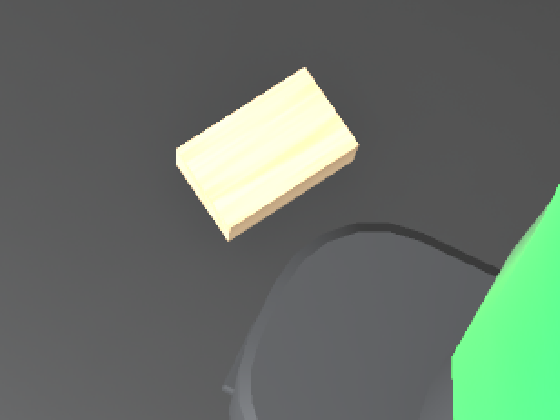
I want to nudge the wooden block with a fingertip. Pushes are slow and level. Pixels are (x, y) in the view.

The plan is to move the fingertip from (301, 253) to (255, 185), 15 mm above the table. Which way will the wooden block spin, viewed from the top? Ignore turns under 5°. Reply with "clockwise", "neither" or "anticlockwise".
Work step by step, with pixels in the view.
In the view, it goes mostly up.
The center of mass is at (266, 154).
The push's line passes left of the center of mass.
Pushing up, left of the center of mass, turns it clockwise.
Answer: clockwise
